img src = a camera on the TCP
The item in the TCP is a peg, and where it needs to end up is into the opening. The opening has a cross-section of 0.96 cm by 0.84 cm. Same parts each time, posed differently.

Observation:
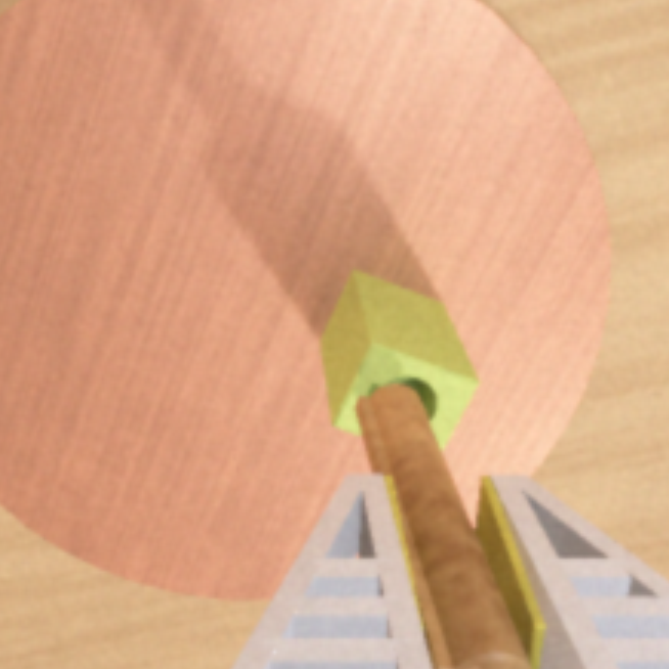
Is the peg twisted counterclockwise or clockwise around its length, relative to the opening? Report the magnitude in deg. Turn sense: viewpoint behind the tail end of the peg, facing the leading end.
5 deg counterclockwise

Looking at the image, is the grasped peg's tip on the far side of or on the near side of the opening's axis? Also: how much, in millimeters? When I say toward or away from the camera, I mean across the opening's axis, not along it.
1.7 mm to the near side

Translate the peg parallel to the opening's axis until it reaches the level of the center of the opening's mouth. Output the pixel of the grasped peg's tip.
[389, 397]

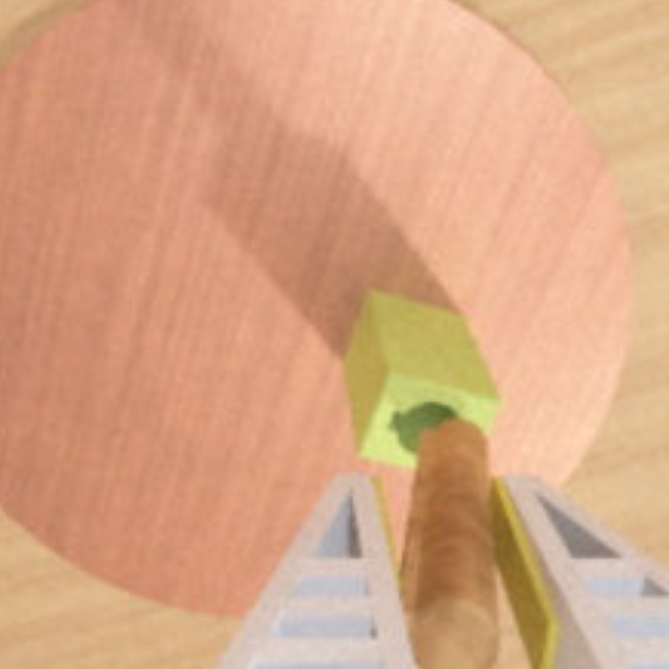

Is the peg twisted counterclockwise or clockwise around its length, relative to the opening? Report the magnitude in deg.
0 deg

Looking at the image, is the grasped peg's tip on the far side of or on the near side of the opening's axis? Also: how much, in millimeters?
1.8 mm to the far side

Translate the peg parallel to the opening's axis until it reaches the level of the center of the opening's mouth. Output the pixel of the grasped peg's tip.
[455, 435]

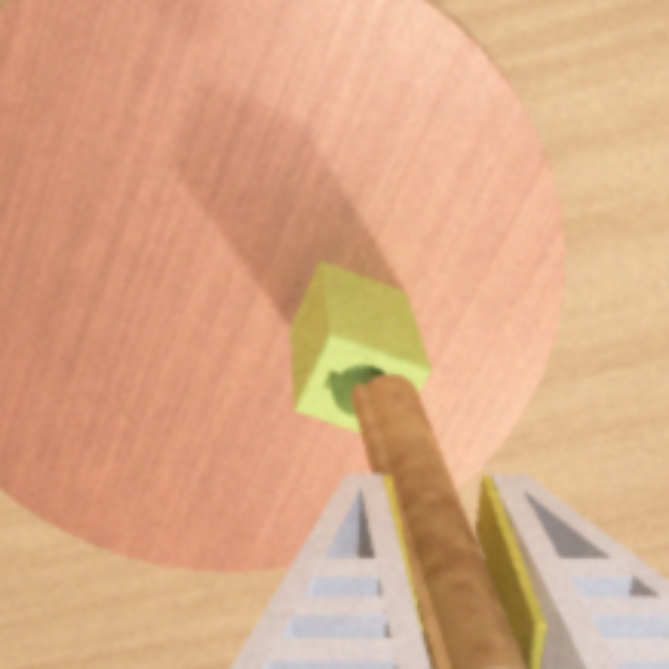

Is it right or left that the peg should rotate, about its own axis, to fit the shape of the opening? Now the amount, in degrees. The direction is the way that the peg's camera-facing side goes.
2 deg right

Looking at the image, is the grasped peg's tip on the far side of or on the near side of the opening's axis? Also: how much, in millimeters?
4.7 mm to the near side

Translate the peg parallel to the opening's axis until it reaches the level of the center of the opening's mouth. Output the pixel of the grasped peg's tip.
[379, 356]

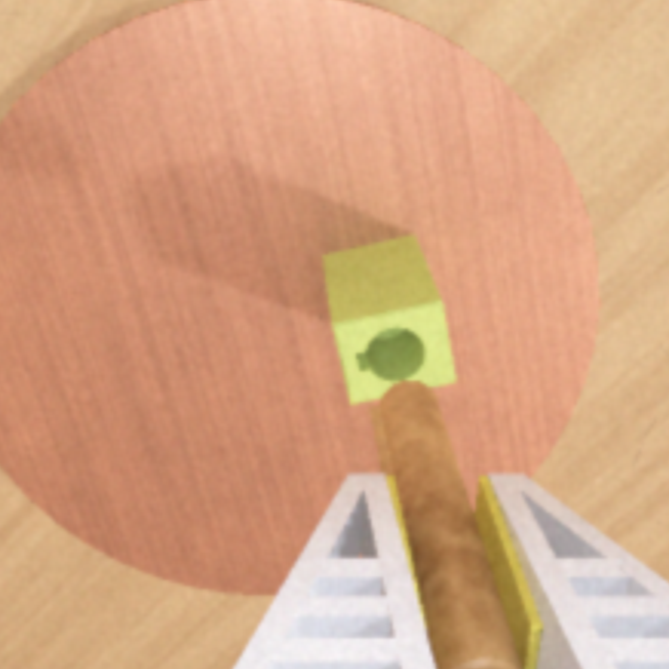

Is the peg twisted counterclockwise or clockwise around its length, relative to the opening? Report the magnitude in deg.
0 deg

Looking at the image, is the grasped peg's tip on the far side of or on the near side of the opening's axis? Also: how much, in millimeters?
0.0 mm

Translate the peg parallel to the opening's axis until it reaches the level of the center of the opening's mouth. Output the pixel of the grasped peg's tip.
[395, 354]

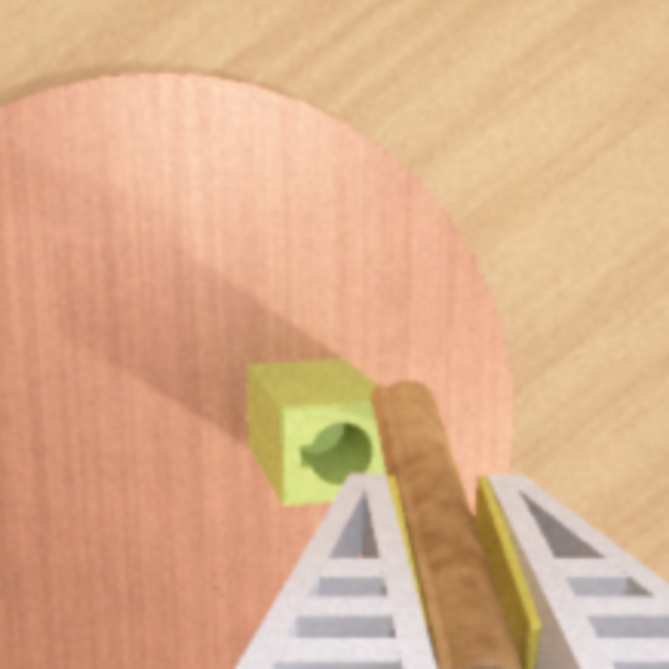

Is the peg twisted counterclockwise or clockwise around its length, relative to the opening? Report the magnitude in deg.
30 deg clockwise

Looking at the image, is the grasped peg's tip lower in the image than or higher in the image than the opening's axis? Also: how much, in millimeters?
6.5 mm higher

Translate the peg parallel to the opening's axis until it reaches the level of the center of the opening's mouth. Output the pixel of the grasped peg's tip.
[403, 402]
